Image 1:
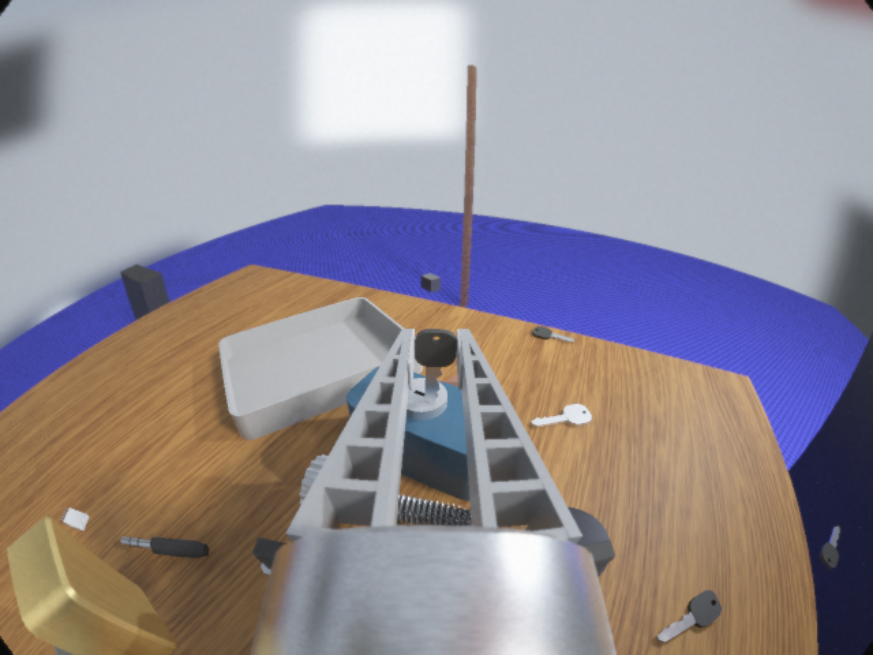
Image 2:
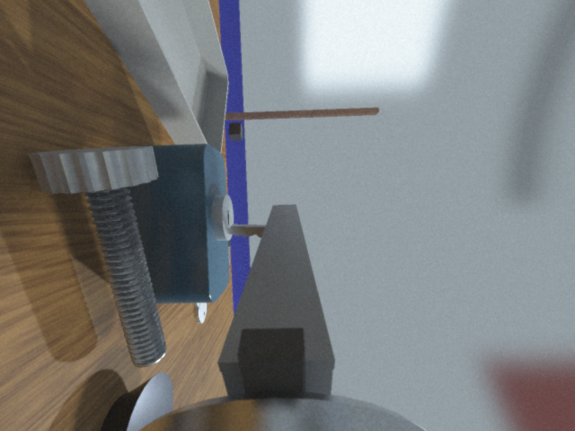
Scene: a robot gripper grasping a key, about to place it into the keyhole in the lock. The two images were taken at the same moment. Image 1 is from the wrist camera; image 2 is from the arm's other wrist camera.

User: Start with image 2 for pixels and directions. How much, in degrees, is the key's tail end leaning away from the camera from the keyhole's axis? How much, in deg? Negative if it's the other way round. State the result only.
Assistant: 0

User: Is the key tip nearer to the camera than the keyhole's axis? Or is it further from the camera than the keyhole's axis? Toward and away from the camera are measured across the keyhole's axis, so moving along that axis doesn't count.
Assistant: nearer

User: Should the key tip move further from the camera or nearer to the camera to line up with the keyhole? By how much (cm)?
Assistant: further, 0.23 cm

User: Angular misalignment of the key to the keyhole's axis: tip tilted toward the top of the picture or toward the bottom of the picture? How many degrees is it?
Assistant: up, 3°

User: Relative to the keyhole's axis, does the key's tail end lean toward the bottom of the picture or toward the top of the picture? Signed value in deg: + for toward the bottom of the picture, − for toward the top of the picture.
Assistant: 3

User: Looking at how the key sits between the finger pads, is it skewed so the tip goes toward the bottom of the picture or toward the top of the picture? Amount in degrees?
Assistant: up, 2°

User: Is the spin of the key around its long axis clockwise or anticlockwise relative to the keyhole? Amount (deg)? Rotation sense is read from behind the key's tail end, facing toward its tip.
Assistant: anticlockwise, 28°
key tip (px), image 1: (432, 401)
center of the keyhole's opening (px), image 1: (421, 393)
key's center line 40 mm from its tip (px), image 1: (435, 342)
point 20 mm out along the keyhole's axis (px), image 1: (421, 366)
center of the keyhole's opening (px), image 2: (228, 217)
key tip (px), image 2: (228, 231)
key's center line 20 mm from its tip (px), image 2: (259, 231)
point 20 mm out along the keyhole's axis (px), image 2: (259, 216)
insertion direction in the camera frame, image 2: [-1.00, 0.03, 0.02]
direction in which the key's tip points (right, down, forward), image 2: [-1.00, -0.02, 0.02]
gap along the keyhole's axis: 0.02 cm
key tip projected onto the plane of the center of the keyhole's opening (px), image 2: (227, 231)
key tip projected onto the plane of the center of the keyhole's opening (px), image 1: (432, 401)

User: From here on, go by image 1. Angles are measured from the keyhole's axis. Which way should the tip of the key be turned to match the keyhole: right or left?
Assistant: Right

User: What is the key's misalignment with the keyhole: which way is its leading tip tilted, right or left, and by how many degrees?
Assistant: Left, 2 degrees
